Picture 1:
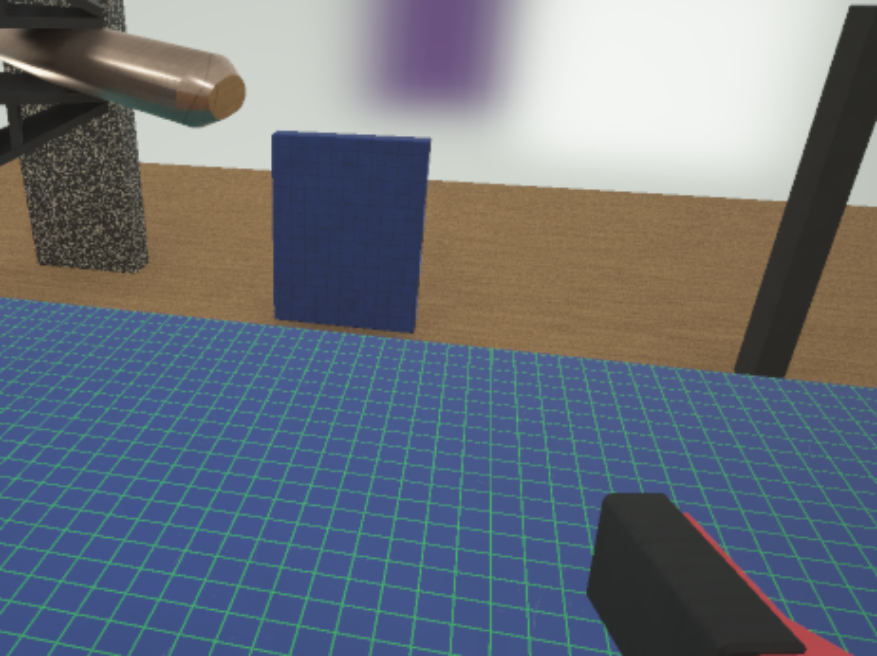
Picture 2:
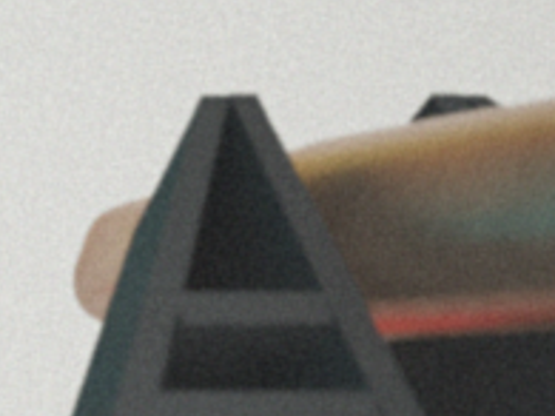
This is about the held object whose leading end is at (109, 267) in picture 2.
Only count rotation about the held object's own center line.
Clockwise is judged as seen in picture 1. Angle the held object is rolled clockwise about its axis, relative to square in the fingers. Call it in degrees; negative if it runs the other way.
-20
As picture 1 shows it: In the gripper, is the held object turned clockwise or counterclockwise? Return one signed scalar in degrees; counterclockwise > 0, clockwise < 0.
20
